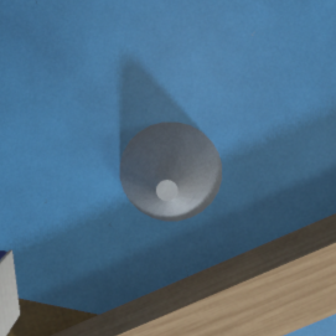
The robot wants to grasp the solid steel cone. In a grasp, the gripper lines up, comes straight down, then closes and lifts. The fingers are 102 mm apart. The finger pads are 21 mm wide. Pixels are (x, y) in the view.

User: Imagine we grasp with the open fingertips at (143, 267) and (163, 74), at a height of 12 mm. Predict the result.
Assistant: It slips out of the fingers as they lift.
